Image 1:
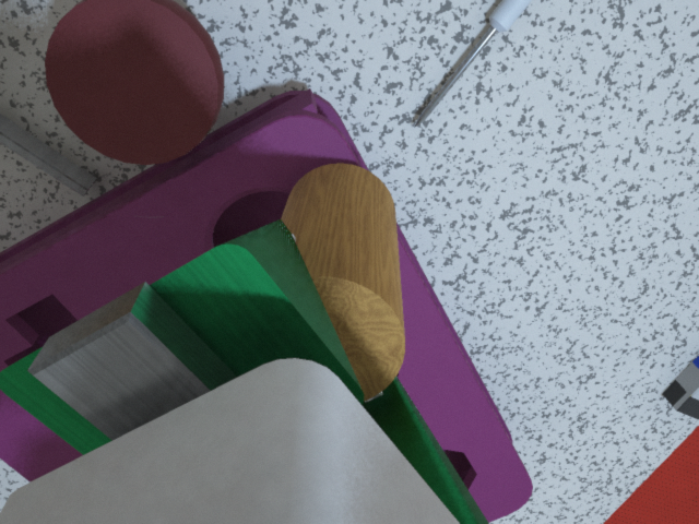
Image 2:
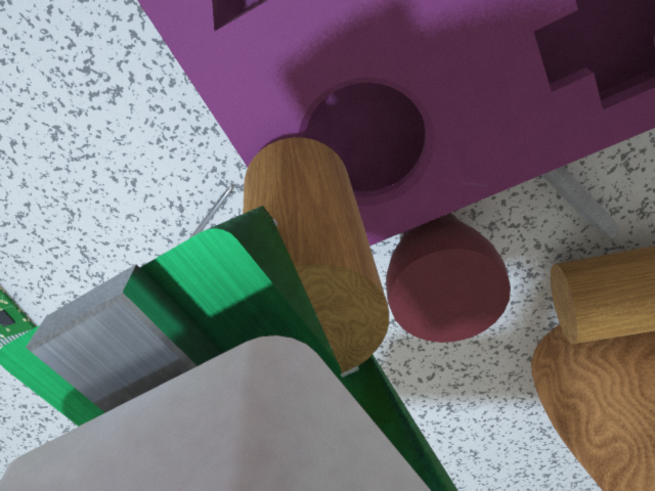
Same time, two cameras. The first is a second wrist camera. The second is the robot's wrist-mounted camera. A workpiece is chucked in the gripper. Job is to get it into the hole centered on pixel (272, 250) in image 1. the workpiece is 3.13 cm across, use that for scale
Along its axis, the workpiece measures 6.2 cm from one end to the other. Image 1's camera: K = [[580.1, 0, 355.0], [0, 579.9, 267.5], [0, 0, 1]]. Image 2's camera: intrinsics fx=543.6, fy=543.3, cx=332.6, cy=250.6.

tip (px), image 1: (340,215)
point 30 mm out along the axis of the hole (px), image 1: (268,304)
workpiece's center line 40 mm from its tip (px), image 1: (331,288)
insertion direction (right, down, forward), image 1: [-0.10, -0.48, 0.87]
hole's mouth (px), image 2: (365,146)
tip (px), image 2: (296,186)
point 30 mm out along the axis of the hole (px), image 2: (370,195)
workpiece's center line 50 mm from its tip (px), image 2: (310,290)
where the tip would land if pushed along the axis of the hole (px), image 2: (297,181)
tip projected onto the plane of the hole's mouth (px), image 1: (339,211)
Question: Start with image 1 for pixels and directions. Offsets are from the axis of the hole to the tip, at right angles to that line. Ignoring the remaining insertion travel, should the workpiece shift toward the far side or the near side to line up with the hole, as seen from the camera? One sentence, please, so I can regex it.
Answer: It should shift toward the far side.
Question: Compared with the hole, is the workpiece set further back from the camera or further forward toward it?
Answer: Further forward
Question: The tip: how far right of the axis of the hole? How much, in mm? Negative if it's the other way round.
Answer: 20
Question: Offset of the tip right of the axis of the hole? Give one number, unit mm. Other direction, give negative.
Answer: 20
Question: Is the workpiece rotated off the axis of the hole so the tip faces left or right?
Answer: right
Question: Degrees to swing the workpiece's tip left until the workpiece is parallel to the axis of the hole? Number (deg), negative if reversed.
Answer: 7
